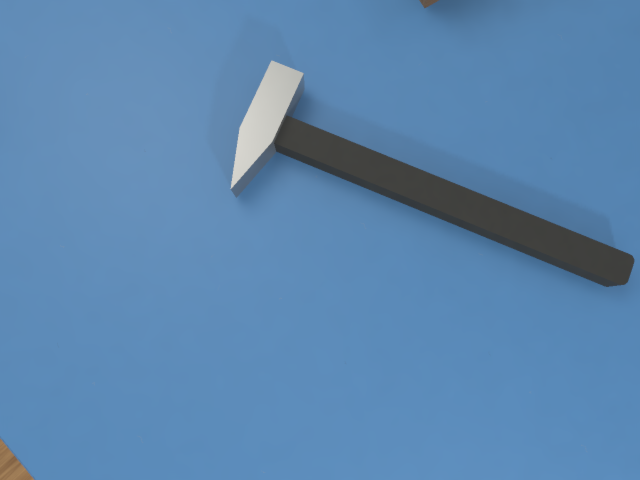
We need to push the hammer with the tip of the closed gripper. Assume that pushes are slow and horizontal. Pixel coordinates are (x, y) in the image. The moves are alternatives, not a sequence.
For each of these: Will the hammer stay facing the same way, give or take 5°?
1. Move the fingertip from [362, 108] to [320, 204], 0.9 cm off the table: No.
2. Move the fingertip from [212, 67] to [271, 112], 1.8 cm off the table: Yes.
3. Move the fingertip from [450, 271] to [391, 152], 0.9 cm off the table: No.
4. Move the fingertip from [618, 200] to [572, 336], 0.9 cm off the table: No.
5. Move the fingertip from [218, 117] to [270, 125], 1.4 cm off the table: Yes.
